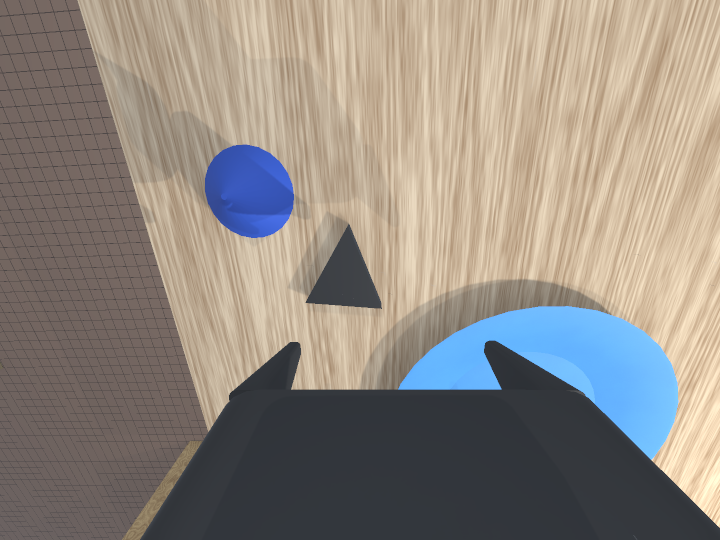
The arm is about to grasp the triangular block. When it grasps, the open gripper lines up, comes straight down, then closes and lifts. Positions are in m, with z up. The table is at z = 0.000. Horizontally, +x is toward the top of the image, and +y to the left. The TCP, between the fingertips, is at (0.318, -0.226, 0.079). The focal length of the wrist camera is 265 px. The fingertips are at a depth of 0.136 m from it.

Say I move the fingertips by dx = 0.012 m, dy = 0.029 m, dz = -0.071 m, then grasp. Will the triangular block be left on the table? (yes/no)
yes

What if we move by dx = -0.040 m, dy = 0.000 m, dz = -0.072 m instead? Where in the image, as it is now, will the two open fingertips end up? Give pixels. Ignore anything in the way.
(325, 336) and (440, 336)

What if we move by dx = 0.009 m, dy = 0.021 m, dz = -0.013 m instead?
(267, 320) and (437, 318)

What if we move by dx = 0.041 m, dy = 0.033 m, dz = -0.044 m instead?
(260, 250) and (410, 247)

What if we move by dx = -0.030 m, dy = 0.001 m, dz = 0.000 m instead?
(303, 393) and (474, 393)

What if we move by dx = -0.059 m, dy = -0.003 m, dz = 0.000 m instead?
(312, 432) and (473, 433)

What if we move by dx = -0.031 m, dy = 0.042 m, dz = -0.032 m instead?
(254, 358) and (393, 358)

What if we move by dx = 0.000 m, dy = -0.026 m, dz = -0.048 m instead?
(354, 306) and (493, 305)

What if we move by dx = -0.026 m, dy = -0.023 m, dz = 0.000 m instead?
(346, 390) and (521, 390)
